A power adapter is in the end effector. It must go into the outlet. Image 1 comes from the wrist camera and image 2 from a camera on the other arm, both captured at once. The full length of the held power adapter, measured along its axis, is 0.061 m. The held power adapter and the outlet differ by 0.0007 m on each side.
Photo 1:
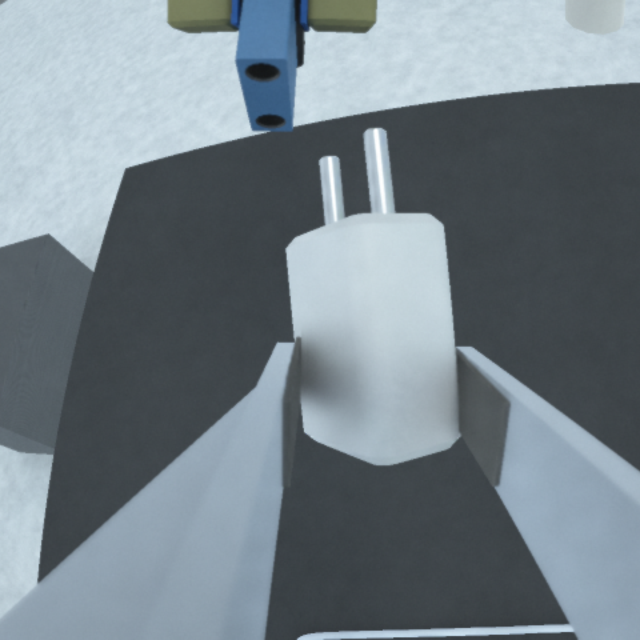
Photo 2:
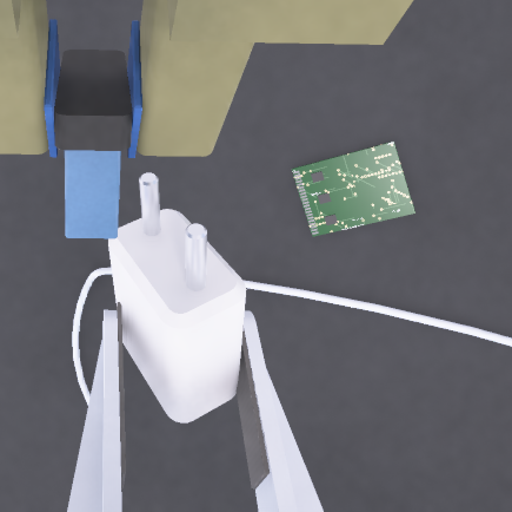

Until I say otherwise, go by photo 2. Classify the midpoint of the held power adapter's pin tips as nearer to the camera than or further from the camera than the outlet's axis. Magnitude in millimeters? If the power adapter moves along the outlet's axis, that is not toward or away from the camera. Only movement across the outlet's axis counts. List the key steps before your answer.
Photo 2: tip at [170, 202], outlet at [92, 194]
Photo 1: tip at [350, 145], outlet at [266, 98]
Let g be the gap along the axis, d the offset away from photo 2's camera, and s the offset to the right in photo 2
s ≈ 16.0 mm
In photo 2 it looks 1.4 mm out along the axis: 0.84 g - 0.54 d + 0.05 s = 1.4
In photo 1 it looks 8.0 mm out along the axis: 0.86 g + 0.5 d - 0.11 s = 8.0
Solving: g = 6.3 mm, d = 8.7 mm
Final answer: 8.7 mm further
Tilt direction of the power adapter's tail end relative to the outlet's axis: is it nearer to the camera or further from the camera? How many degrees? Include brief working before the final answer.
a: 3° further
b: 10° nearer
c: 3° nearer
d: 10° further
Tip at [170, 202]
50 mm back along its center line: [175, 340]
If it were straight, that would be at [155, 367]
The difference has a component of 25.4 px further from the camera
At about 3.01 px/mm, that's 25.4 / 3.01 = 8.4 mm
Its tail end leans asin(8.4 / 50) = 10° that way, so its tip points nearer to the camera
Final answer: d
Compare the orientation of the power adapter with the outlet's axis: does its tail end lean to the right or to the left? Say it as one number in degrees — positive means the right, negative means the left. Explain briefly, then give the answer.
Tip at [170, 202]
50 mm back along its center line: [175, 340]
If it were straight, that would be at [155, 367]
The difference has a component of 20.6 px to the right
At about 3.87 px/mm, that's 20.6 / 3.87 = 5.3 mm
Its tail end leans asin(5.3 / 50) = 6° that way, so its tip points to the left
Final answer: 6
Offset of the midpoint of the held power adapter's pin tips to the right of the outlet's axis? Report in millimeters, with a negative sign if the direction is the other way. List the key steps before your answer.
Tip at [170, 202], outlet at [92, 194]
Gap along the axis ≈ 6.3 mm
Pushed straight in, it lands at [173, 176]
Its miss has a component of 80.0 px to the right
Scale that way ≈ 4.99 px/mm
Offset = 80.0 / 4.99 = 16.0 mm
Final answer: 16.0
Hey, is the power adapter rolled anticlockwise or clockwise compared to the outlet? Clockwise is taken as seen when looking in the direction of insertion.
clockwise
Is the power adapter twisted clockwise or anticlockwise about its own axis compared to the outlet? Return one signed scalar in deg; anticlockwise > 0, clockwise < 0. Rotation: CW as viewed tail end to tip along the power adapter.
-25
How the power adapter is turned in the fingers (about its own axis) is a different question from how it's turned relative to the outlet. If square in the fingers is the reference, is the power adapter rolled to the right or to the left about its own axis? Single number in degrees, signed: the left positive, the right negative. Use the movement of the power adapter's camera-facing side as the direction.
-26
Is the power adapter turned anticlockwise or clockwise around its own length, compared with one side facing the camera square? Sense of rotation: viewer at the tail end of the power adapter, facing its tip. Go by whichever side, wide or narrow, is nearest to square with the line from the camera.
clockwise
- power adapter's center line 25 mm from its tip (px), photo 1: [362, 266]
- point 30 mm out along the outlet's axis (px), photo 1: [256, 245]
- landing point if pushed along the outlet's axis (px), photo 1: [350, 118]
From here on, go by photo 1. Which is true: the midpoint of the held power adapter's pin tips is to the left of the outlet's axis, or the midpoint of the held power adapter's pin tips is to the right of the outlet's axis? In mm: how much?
16.9 mm right
